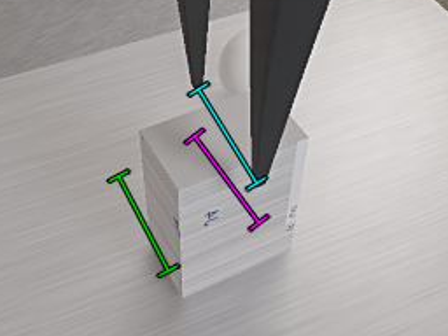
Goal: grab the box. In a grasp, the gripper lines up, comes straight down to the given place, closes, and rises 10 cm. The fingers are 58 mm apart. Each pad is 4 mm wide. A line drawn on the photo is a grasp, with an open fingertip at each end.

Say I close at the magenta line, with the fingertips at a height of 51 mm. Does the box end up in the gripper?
Yes
